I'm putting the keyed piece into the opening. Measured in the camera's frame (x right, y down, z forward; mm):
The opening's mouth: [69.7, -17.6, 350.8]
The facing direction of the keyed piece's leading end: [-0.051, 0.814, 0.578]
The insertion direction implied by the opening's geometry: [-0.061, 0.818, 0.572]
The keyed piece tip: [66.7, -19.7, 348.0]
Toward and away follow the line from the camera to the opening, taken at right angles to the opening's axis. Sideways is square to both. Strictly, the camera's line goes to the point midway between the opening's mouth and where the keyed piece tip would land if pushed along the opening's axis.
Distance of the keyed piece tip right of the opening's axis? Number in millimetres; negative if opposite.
-2.8
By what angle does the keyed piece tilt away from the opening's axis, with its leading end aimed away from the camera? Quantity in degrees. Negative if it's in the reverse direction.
1
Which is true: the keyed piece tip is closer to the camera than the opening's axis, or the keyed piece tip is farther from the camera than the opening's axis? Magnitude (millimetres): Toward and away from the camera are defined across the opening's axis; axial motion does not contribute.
1.9 mm closer
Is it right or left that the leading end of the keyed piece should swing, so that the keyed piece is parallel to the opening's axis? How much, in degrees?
0°
